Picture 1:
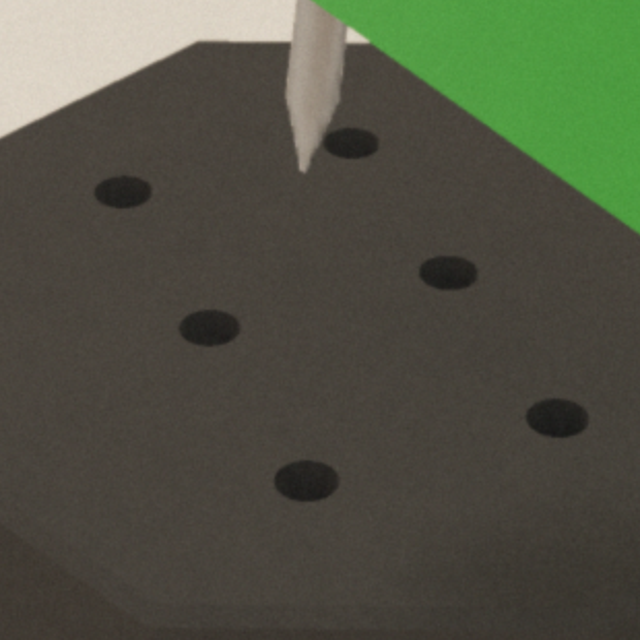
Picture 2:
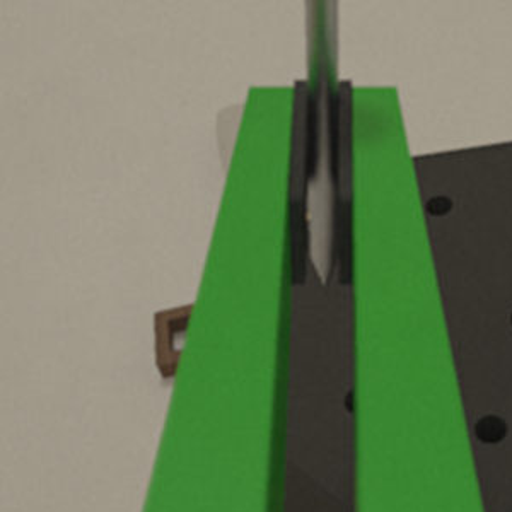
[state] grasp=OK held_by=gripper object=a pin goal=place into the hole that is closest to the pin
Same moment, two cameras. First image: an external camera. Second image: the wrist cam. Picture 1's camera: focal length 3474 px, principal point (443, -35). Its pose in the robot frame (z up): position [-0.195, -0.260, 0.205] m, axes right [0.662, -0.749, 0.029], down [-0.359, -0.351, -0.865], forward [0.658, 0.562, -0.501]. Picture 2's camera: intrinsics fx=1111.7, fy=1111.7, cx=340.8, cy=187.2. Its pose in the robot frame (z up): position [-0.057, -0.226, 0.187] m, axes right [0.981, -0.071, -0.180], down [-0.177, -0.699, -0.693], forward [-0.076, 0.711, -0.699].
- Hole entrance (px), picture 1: (306, 480)
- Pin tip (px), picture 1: (303, 170)
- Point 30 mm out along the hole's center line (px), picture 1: (311, 68)
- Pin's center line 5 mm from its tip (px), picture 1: (312, 92)
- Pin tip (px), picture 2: (325, 283)
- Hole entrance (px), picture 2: (359, 400)
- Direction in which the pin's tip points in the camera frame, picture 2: [0.00, 0.74, 0.67]
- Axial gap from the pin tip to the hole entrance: 23 mm
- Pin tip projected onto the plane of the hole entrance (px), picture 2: (359, 396)
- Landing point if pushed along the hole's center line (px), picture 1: (300, 476)
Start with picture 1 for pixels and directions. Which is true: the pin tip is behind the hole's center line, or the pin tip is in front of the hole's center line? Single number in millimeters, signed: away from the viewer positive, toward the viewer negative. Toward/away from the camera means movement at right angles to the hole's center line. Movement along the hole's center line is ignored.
0
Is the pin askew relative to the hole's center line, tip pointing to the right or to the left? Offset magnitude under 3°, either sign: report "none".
Left
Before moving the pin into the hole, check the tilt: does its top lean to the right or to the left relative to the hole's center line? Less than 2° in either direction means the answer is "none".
Right
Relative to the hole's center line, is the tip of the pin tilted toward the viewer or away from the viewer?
Toward
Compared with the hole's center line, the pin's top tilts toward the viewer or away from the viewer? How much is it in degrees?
9° away
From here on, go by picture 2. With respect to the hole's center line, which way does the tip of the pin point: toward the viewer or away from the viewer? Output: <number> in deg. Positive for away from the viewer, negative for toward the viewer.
-1
